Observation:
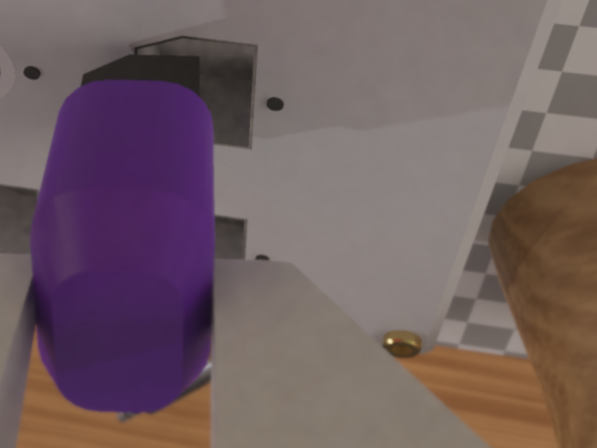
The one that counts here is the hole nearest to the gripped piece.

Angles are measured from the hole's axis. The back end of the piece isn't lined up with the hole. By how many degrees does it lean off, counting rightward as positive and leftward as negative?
+5°

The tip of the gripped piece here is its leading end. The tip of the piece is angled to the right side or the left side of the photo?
It is angled to the left side.

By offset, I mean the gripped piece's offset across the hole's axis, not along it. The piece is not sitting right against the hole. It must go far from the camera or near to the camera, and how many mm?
Near to the camera, by 1.2 mm.

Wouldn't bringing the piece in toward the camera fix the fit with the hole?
Yes

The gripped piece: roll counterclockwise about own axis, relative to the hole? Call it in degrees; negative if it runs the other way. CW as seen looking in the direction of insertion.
0

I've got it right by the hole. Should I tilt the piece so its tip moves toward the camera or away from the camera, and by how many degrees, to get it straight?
Tip toward the camera, 21°

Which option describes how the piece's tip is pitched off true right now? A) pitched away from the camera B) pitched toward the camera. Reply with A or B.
A

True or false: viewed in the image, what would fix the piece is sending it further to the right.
True
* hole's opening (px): [195, 92]
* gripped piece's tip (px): [141, 121]
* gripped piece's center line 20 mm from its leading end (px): [130, 227]
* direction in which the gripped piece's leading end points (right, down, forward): [0.01, -0.51, 0.86]
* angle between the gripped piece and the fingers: 0 deg
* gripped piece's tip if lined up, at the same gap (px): [187, 126]
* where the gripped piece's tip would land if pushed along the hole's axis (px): [150, 88]
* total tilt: 21 deg
